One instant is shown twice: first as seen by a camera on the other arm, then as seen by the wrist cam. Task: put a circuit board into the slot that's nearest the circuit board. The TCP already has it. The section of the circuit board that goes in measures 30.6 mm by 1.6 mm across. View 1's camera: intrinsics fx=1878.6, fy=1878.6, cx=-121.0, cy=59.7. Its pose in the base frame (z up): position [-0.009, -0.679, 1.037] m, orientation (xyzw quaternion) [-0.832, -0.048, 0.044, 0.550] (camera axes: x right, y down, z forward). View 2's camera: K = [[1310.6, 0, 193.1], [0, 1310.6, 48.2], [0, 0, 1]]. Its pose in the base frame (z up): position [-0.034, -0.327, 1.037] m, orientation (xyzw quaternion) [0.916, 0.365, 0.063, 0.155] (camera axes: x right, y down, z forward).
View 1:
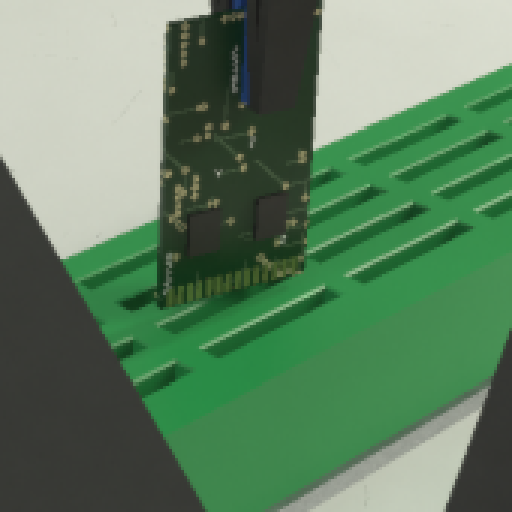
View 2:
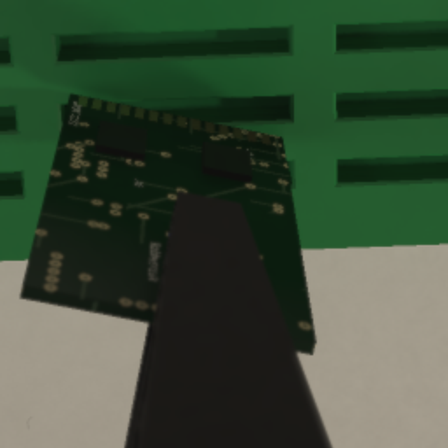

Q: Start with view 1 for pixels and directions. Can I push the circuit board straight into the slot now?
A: No. Turn the circuit board 15° counterclockwise, as seen from its tail end. Then guide it straight in.
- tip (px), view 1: (230, 289)
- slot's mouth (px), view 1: (229, 298)
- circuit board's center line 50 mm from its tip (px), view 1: (244, 32)
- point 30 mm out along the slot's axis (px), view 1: (238, 148)
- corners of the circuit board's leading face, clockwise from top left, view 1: (155, 306), (299, 269), (304, 273), (159, 310)
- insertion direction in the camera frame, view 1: [0.02, 0.92, 0.39]
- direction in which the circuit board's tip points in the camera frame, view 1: [0.03, 0.92, 0.39]
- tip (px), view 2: (175, 119)
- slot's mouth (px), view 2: (175, 113)
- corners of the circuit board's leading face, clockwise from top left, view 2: (70, 92), (282, 136), (279, 146), (68, 103)
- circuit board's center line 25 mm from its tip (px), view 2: (173, 196)
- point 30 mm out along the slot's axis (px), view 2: (173, 206)
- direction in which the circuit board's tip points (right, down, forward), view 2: [0.00, -0.33, 0.95]
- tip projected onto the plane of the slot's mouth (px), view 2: (175, 114)
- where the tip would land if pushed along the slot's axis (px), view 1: (230, 298)
